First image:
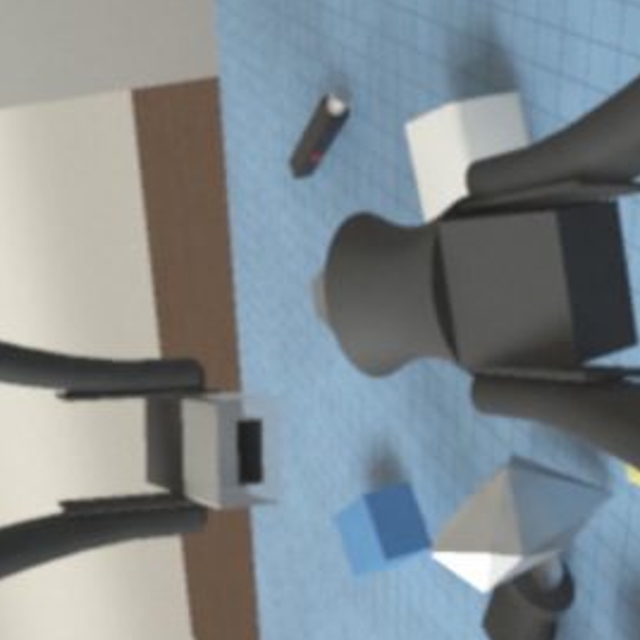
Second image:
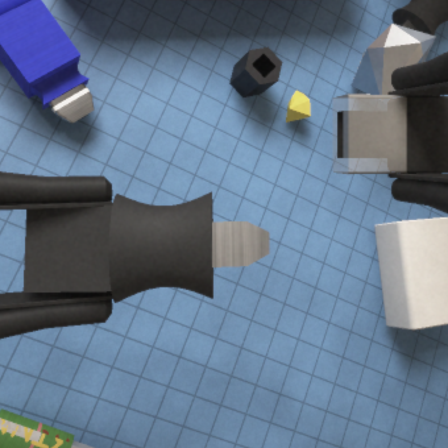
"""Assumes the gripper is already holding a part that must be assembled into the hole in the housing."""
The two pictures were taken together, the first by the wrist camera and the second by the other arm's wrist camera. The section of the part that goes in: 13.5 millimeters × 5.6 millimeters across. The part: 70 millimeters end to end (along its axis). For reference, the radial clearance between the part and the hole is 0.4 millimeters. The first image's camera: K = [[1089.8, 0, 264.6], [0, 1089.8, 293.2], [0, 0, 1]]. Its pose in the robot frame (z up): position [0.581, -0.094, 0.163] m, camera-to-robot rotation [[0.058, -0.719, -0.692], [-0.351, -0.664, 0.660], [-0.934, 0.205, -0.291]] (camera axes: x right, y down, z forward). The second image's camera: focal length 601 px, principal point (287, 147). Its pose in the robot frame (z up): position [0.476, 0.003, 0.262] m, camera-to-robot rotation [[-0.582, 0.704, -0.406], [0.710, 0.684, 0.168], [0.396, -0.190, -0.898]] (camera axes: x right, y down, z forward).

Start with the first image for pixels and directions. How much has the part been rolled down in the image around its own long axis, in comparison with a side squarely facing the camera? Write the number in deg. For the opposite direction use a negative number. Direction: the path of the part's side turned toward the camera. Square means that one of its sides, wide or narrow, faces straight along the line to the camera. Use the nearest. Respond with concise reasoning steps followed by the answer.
Across its leading end, its midline runs from (315, 282) to (320, 314)
Square to the camera, that would run from (316, 282) to (318, 314)
So it's rolled about 7° down in the image
Final answer: +7
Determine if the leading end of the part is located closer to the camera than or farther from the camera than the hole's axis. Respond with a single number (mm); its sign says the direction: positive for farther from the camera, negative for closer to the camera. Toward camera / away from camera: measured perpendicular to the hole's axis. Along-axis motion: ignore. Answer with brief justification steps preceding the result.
The first image: leading end at (317, 298), hole at (250, 452)
The second image: leading end at (269, 242), hole at (340, 134)
Let g be the gap along the axis, d the offset away from the first image's camera, and s the offset downward in the first image
s ≈ -33.8 mm
In the first image it looks 6.7 mm out along the axis: 0.46 g + 0.88 d + 0.13 s = 6.7
In the second image it looks 21.6 mm out along the axis: 0.95 g + 0.31 d - 0.03 s = 21.6
Solving: g = 21.2 mm, d = 1.5 mm
Final answer: +1.5
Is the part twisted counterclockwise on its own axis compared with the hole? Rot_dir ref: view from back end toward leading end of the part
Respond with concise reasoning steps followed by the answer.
Across its leading end, its midline runs from (315, 282) to (320, 314)
Matched to the hole, that would run from (317, 282) to (318, 314)
So it's rolled about 9° counterclockwise
Final answer: yes
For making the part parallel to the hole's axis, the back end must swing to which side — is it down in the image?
yes
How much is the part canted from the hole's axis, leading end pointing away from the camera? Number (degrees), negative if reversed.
-7
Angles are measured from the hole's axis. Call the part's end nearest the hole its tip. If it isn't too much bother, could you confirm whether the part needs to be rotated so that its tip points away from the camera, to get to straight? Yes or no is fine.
Yes
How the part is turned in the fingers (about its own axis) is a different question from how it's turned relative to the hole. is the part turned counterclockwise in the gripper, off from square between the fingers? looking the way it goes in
yes
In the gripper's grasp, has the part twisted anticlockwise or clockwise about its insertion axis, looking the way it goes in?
Anticlockwise
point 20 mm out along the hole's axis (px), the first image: (294, 462)
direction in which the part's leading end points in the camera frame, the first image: [-0.58, 0.04, 0.82]
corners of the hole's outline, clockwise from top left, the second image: (336, 111), (343, 110), (343, 158), (336, 157)
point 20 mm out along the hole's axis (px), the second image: (276, 134)
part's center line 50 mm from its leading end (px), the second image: (102, 248)
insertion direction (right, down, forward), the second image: [0.97, 0.00, 0.23]
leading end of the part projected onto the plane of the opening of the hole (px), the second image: (334, 240)
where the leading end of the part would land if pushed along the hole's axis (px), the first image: (269, 300)
